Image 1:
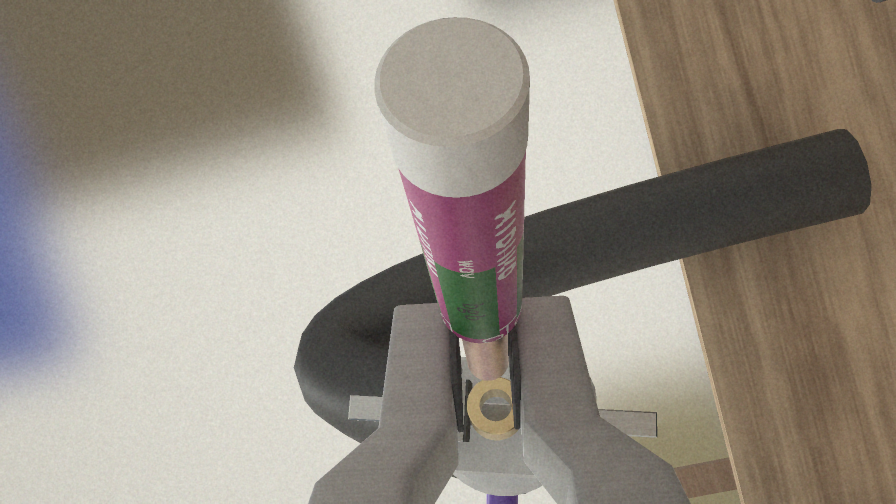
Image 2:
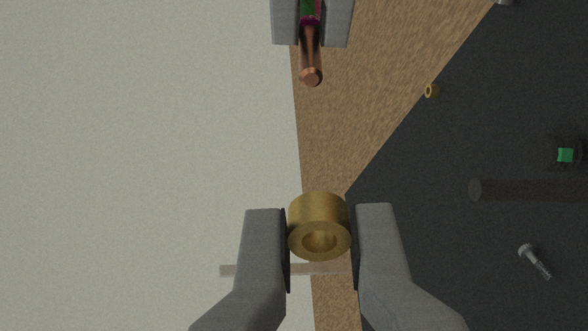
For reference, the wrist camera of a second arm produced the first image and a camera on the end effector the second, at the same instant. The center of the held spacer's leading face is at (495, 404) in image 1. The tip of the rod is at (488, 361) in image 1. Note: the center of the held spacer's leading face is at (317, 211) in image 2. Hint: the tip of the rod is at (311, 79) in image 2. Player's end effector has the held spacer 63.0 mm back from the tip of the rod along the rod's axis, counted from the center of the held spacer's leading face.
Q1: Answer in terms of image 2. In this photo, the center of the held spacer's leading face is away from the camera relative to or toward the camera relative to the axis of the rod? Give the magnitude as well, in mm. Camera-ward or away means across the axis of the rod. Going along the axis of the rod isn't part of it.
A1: 4 mm away
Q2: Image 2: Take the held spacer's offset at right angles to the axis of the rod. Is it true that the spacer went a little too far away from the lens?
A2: Yes
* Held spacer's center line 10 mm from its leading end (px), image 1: (496, 411)
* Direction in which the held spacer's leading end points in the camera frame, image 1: [-0.08, -0.39, -0.92]
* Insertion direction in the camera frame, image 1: [-0.08, -0.39, -0.92]
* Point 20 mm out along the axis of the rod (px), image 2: (312, 111)
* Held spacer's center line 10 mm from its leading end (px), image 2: (319, 239)
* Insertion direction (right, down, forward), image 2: [0.00, -0.67, 0.74]
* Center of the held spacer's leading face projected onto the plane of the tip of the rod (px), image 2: (311, 88)
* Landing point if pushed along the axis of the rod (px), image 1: (488, 345)
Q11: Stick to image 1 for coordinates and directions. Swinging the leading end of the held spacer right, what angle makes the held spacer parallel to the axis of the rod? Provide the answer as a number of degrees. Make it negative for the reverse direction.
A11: 0
